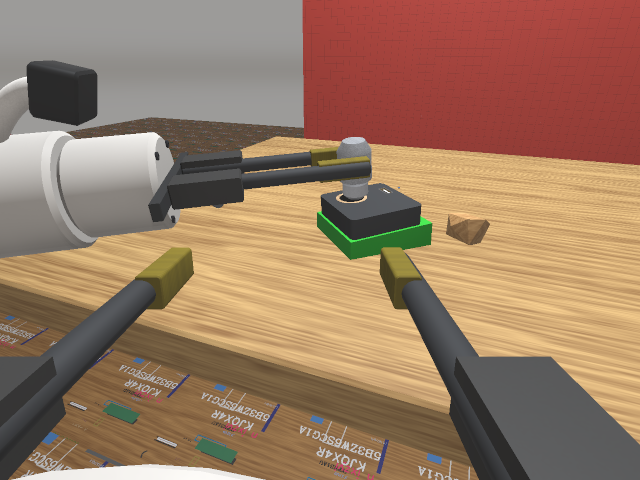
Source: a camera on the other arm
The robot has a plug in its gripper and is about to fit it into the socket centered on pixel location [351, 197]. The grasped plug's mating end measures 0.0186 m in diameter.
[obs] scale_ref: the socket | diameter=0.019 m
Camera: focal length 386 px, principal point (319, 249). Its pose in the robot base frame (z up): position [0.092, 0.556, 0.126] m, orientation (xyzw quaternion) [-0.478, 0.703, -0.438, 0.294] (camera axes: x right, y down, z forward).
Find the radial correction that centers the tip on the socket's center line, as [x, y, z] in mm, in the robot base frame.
[11.9, -2.3, 0.2]
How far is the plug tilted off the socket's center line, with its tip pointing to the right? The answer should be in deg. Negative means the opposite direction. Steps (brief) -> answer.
Tip at (355, 195)
30 mm back along its center line: (354, 156)
If it were straight, that would be at (354, 155)
The difference has a component of 0.7 px to the left
At about 1.44 px/mm, that's 0.7 / 1.44 = 0.5 mm
Its rear end leans asin(0.5 / 30) = 1° that way, so its tip points to the right
So: 1
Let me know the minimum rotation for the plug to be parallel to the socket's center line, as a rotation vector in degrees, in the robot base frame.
[3, 4, 0]
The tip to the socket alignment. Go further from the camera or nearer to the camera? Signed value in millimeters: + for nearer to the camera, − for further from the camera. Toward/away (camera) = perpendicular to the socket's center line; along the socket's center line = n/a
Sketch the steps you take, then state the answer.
Tip at (355, 195), socket at (351, 197)
Gap along the axis ≈ 5.6 mm
Pushed straight in, it lands at (355, 202)
Its miss has a component of 5.5 px nearer to the camera
Scale that way ≈ 0.47 px/mm
Offset = 5.5 / 0.47 = 11.7 mm
So: -11.7
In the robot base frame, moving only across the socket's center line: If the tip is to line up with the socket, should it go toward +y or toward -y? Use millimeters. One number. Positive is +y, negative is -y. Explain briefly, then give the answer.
Move to the right ≈ -3.1 mm, along [-0.44, -0.90, 0.06]
Move further from the camera ≈ 11.7 mm, along [0.90, -0.44, 0.03]
y: -3.1 × -0.9 + 11.7 × -0.44 = -2.4 mm
So: -2.4
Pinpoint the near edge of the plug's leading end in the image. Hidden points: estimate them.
(355, 199)
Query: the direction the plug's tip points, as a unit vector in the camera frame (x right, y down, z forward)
[0.08, 0.84, 0.54]
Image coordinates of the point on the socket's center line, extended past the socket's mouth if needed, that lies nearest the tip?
(351, 190)
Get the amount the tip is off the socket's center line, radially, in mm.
12.1 mm
